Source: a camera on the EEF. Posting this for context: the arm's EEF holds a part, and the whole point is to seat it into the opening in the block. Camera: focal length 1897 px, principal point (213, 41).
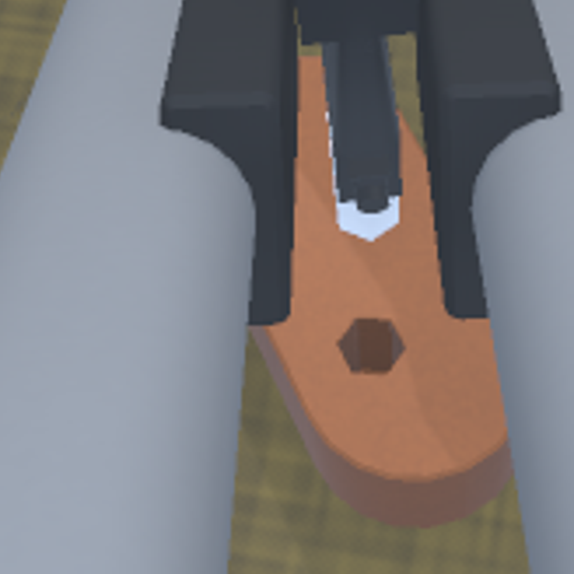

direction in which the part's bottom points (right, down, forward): [0.10, 0.48, 0.87]
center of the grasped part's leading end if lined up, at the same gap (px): (359, 202)
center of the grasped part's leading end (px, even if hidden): (367, 216)
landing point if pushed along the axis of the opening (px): (378, 358)
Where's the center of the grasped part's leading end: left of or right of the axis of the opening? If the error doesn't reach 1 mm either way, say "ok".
ok
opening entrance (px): (371, 345)
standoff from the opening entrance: 29.3 mm
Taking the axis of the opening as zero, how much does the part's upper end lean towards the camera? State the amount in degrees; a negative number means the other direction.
2
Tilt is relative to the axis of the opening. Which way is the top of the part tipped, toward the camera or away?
toward
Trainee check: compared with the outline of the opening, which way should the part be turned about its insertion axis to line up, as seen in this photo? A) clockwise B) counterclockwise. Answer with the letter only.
B
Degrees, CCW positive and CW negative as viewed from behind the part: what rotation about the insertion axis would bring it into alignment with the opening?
19°
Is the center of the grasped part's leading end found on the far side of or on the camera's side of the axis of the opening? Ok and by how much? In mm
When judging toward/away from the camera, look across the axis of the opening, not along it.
1.3 mm to the camera's side
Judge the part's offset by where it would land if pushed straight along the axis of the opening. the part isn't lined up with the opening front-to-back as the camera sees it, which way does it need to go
back, away from the camera
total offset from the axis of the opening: 1.4 mm
